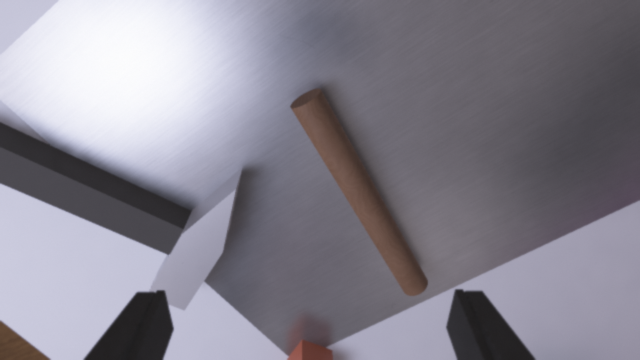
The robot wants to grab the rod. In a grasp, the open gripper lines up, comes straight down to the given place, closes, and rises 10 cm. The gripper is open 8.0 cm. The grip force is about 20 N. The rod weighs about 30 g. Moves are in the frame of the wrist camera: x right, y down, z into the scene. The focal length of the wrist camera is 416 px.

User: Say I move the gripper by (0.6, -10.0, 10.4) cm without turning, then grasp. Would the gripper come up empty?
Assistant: Yes.

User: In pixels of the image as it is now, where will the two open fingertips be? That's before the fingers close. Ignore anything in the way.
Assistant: (250, 62) and (399, 63)

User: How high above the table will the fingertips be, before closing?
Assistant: 1.1 cm
